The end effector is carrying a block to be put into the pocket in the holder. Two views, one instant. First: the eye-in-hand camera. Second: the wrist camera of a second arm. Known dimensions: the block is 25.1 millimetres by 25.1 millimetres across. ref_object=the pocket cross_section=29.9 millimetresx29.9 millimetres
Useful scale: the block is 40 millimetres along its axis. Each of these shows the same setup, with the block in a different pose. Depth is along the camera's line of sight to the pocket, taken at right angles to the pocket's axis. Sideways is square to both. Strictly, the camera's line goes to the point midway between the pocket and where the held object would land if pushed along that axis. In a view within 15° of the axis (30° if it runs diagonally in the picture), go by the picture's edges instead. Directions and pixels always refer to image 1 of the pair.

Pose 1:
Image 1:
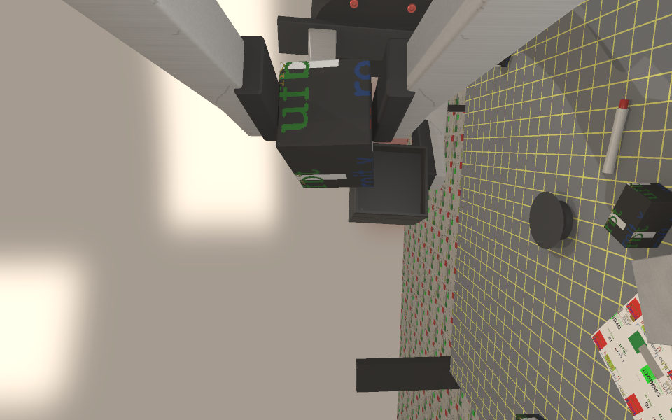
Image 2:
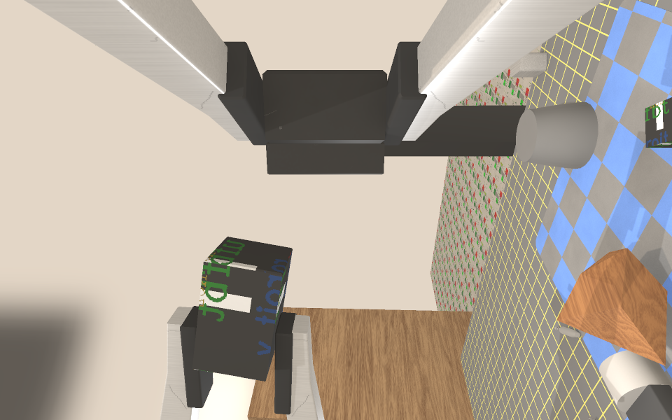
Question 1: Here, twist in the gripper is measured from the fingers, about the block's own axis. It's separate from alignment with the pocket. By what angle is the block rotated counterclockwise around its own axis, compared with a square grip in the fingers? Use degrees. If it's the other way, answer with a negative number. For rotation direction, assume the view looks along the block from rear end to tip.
0
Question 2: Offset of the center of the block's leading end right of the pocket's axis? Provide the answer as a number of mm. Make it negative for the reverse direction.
-23.4
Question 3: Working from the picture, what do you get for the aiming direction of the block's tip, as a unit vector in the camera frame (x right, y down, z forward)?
[0.11, 0.23, 0.97]

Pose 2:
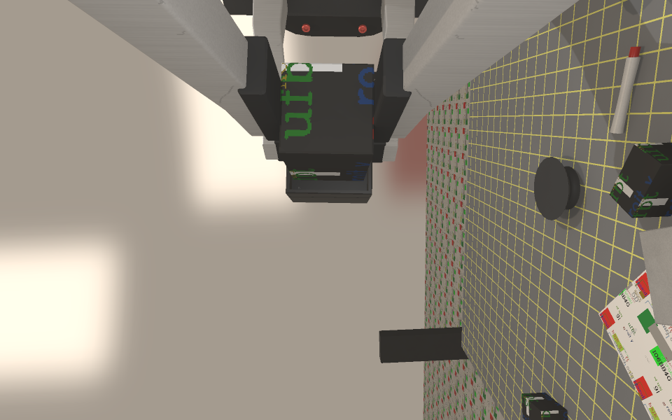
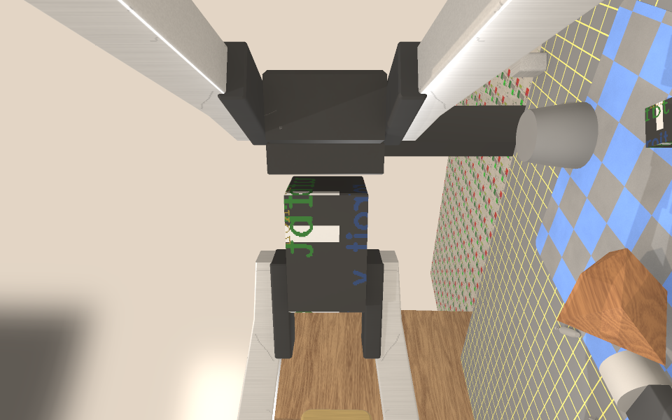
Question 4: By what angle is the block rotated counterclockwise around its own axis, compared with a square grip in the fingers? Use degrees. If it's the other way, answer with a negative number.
0
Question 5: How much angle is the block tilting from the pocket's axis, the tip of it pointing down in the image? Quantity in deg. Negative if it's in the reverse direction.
0
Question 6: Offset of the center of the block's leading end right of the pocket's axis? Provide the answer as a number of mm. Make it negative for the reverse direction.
0.0
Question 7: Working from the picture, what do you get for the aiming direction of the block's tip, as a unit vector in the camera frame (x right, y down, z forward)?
[0.00, 0.11, 0.99]

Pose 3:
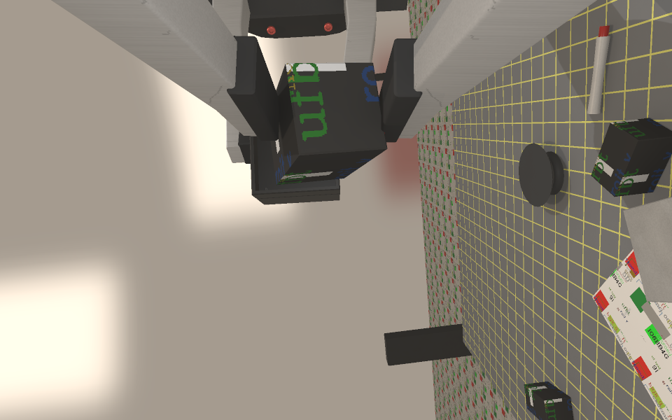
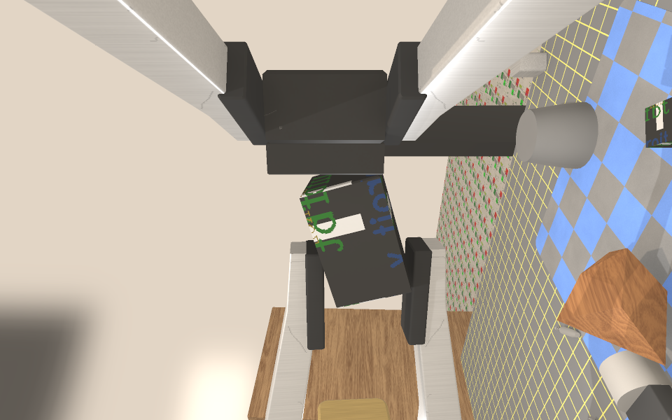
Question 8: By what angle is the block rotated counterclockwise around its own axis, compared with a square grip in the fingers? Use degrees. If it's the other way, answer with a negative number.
10
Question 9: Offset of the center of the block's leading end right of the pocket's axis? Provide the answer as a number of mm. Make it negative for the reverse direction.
4.4
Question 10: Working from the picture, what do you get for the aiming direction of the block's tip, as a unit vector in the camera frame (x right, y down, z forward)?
[-0.29, 0.13, 0.95]

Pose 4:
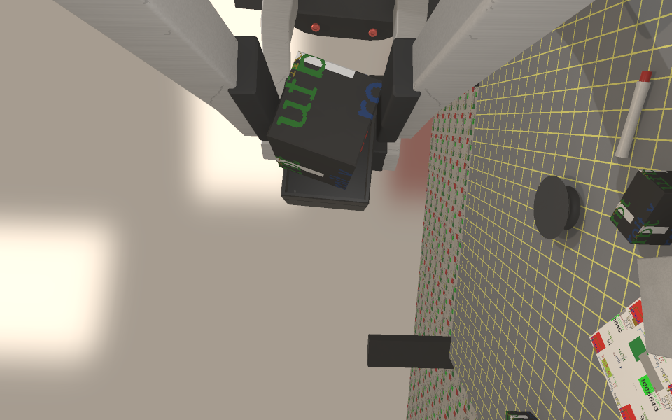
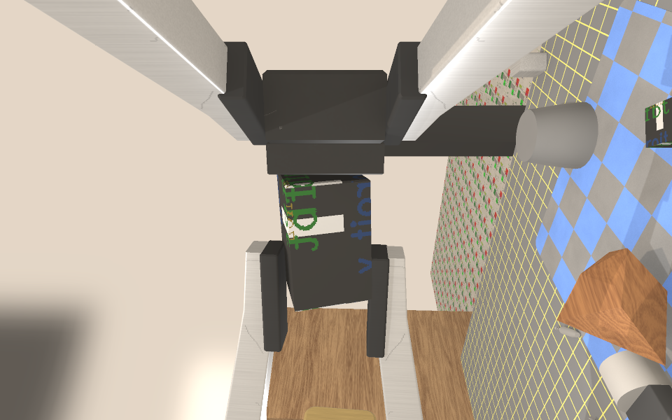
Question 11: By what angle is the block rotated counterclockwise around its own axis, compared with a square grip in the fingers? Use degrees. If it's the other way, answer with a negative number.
-18
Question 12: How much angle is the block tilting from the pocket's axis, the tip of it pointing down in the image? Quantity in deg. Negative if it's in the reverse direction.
0
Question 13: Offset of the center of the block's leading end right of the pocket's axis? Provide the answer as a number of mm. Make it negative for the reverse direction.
-1.8
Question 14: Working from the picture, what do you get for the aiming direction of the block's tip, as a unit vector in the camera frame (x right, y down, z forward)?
[-0.05, 0.11, 0.99]

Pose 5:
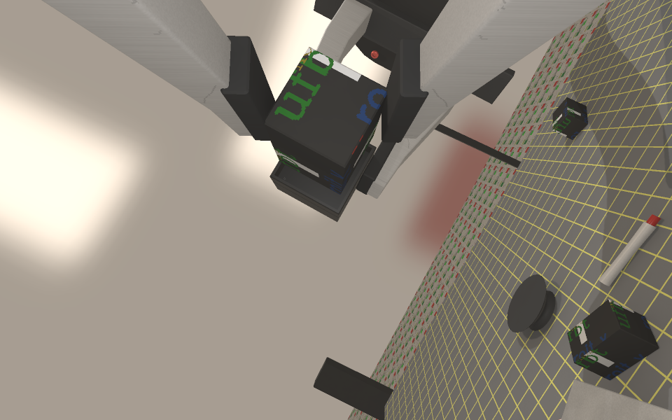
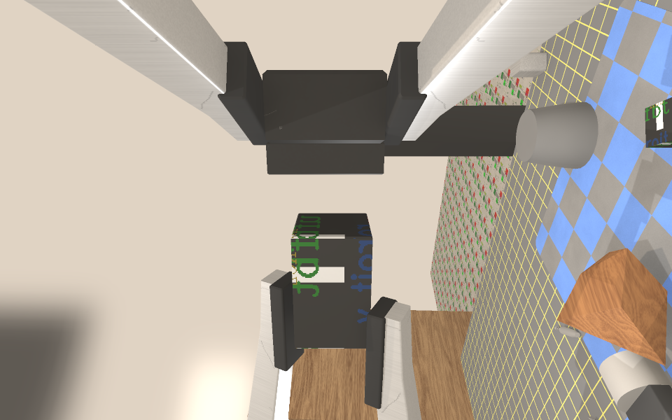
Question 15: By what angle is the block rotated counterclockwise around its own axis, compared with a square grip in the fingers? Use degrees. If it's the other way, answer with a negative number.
-28
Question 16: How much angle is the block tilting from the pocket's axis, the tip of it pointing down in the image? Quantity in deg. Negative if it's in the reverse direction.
0
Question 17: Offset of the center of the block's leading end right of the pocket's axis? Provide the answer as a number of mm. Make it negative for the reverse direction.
1.4
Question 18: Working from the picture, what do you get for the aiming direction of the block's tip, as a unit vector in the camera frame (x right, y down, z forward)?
[-0.02, 0.14, 0.99]

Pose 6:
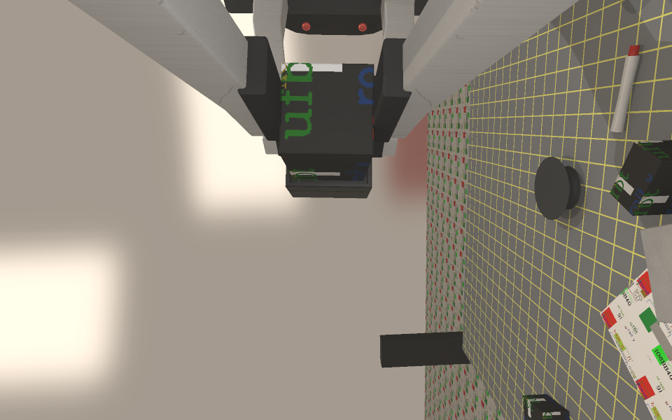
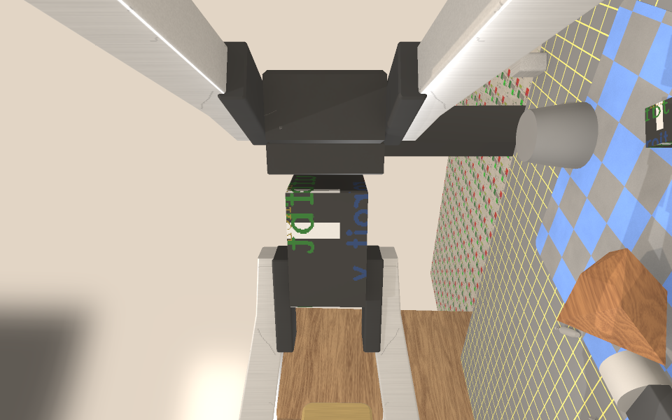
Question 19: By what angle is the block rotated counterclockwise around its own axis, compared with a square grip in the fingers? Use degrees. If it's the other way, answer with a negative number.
0
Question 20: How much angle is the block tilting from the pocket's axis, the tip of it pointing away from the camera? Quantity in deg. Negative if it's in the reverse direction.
1
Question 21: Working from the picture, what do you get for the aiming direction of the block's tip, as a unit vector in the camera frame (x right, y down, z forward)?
[0.00, 0.11, 0.99]
